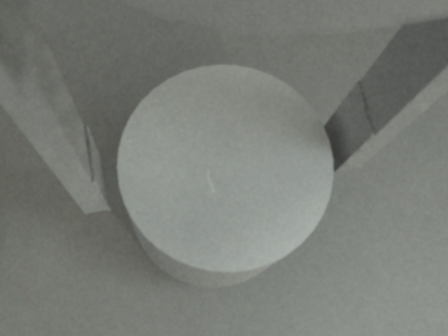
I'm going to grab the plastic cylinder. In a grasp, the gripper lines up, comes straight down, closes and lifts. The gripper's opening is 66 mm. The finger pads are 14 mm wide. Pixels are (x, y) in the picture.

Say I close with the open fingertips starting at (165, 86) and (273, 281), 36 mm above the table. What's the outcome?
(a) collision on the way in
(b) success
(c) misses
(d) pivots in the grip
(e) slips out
b
